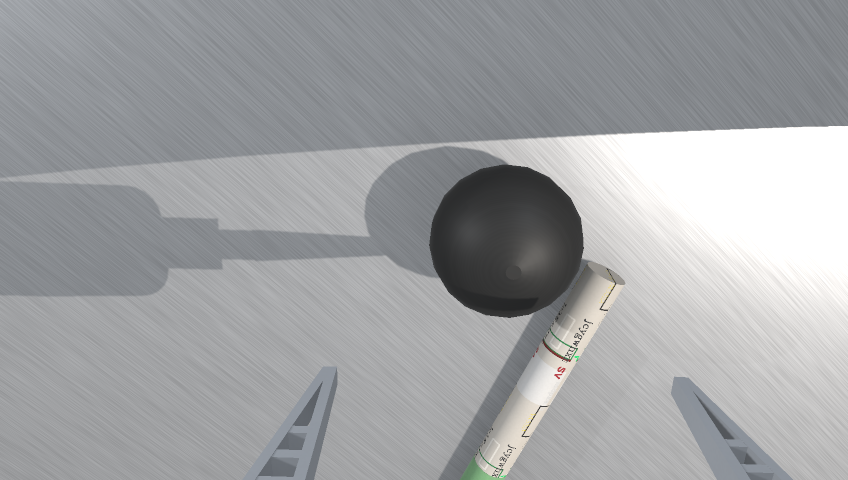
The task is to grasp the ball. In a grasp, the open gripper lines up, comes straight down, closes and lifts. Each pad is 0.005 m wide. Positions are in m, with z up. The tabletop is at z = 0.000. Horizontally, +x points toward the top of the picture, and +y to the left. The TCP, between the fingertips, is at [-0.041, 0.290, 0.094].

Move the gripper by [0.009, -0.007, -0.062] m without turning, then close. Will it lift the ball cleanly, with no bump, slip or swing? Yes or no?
Yes

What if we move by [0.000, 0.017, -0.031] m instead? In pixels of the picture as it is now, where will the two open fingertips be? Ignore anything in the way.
[296, 318] and [582, 326]

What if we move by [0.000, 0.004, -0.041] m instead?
[345, 303] and [618, 310]
